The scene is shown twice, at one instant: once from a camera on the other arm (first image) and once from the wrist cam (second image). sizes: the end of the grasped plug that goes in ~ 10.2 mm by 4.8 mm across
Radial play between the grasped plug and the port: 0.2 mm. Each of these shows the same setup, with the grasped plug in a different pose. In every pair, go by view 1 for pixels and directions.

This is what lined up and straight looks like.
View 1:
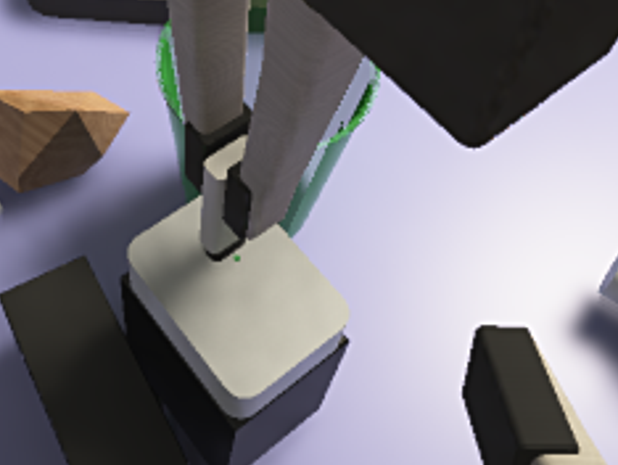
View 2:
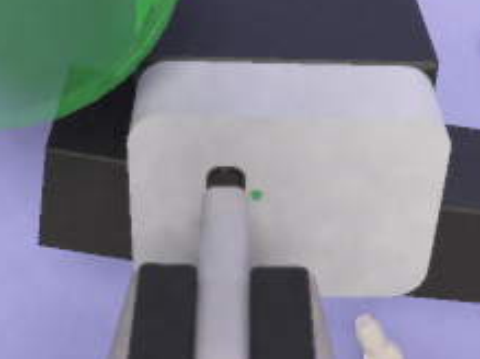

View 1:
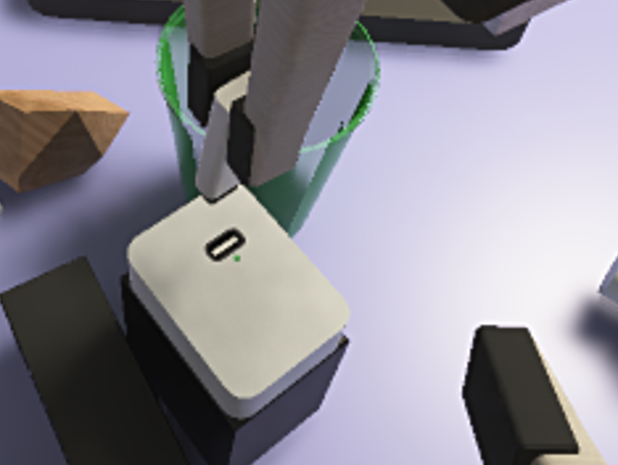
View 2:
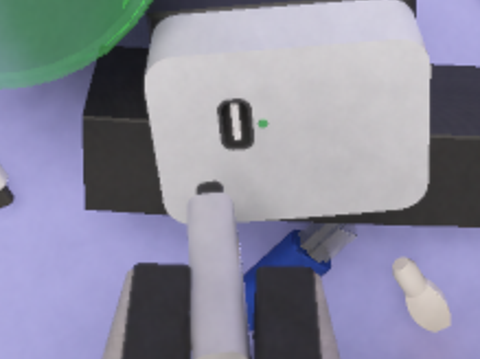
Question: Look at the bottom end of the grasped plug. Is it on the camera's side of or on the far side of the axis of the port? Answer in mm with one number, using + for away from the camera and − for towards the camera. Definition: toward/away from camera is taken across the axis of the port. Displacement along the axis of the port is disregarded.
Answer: 3

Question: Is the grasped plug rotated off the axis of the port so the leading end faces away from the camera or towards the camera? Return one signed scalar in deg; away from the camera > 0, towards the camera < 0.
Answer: 0

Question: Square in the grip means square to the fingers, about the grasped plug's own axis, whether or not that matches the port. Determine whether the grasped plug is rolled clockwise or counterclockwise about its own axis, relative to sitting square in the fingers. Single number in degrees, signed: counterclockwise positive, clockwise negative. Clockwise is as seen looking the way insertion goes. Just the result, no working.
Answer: 9

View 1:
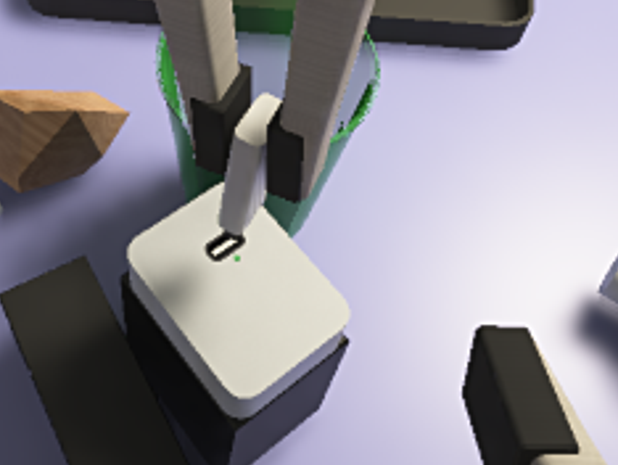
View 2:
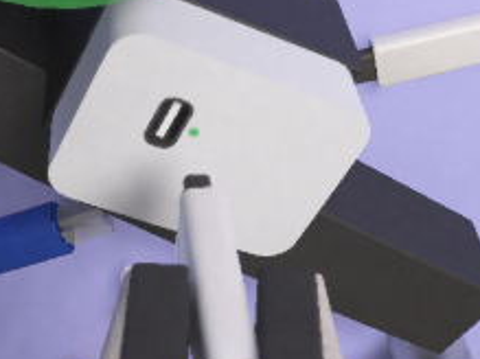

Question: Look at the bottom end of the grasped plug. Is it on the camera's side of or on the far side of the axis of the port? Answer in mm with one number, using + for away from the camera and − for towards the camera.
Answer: -3

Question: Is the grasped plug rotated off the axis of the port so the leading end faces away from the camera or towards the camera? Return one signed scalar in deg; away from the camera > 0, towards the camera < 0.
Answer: -3

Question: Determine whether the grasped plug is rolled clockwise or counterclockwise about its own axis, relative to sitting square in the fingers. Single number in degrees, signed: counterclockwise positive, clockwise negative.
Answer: -3

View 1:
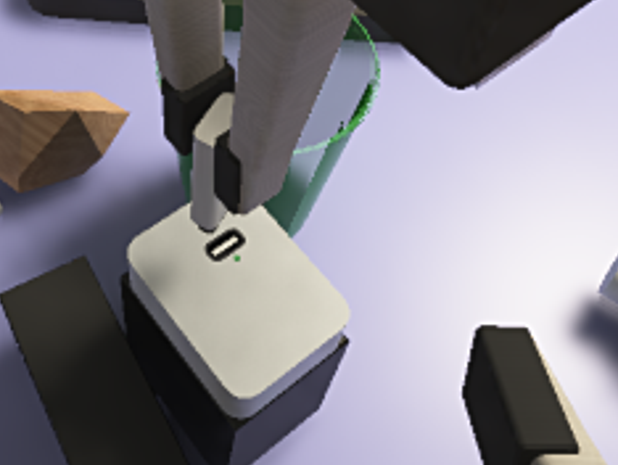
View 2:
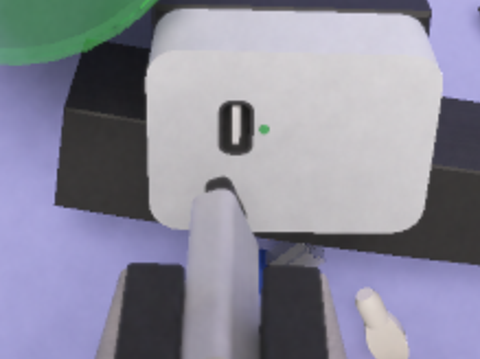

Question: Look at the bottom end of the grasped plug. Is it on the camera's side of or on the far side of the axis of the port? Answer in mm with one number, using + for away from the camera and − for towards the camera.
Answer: -1

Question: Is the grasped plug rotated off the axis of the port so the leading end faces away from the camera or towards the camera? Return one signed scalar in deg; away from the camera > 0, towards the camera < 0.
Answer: 0

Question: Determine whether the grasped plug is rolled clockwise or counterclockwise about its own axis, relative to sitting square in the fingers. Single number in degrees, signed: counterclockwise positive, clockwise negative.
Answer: 22

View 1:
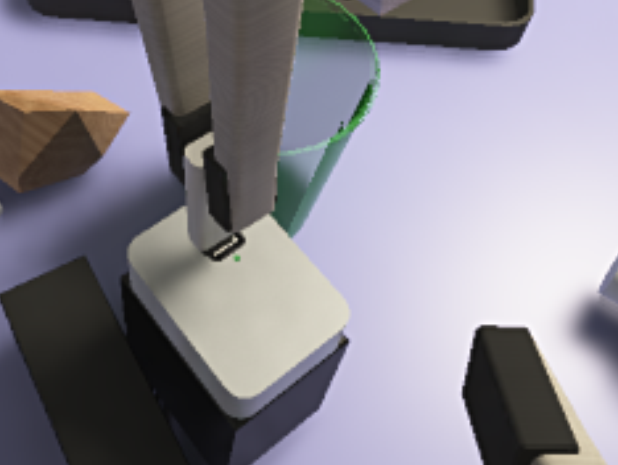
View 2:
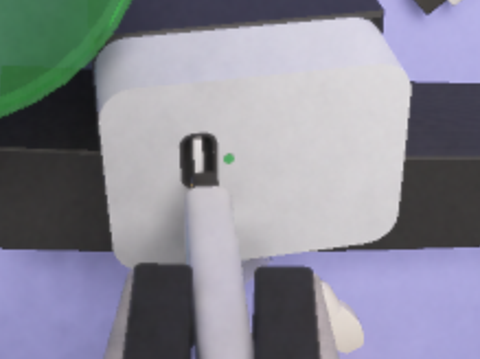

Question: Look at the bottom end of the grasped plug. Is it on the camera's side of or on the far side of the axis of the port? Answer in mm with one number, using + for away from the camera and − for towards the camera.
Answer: -3

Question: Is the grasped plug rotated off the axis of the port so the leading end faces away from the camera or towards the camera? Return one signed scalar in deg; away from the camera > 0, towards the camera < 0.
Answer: -3

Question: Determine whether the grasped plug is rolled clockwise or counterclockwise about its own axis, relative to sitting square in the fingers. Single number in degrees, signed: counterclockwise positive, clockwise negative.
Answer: 0

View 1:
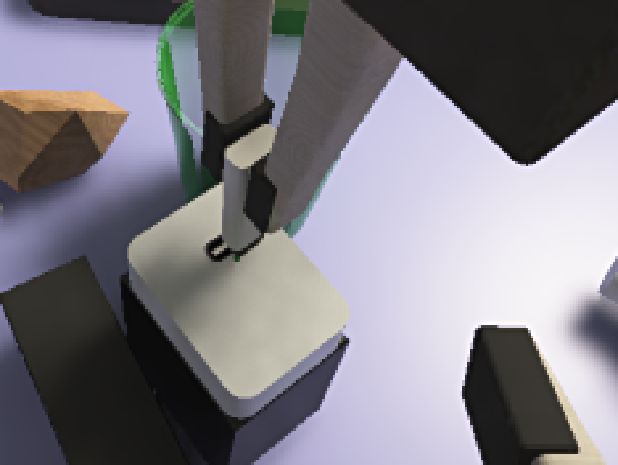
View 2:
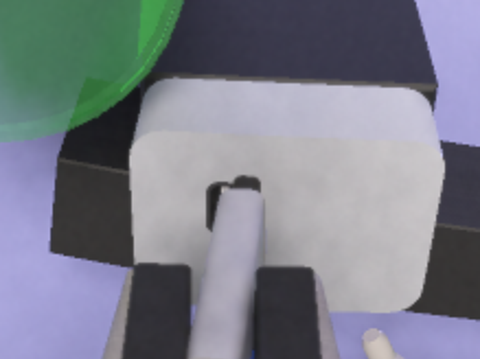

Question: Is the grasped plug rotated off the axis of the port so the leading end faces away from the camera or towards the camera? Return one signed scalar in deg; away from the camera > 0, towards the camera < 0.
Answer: -3

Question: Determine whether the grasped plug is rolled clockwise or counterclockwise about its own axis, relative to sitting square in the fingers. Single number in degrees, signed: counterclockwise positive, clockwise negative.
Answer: 3
